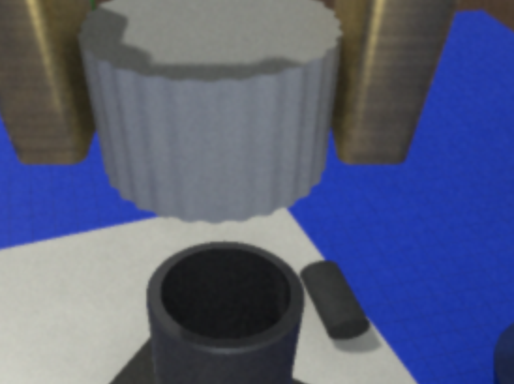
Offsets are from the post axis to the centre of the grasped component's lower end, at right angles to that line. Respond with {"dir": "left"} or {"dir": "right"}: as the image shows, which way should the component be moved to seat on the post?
{"dir": "right"}

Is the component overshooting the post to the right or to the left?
left

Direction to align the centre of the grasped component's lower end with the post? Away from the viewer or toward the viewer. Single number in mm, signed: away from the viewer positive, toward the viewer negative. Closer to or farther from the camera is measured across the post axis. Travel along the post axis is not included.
-5.3

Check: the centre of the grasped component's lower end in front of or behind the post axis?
Behind

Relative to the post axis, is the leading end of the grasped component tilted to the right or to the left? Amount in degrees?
Right, 2°

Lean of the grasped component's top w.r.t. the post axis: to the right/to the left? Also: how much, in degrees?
Left, 2°
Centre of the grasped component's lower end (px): (215, 156)
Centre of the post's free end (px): (226, 290)
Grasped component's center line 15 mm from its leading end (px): (212, 59)
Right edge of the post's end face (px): (302, 291)
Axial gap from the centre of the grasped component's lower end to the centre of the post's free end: 24.2 mm
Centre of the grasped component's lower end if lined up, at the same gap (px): (229, 175)
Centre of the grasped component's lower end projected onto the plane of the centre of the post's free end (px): (214, 270)
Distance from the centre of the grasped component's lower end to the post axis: 5.8 mm
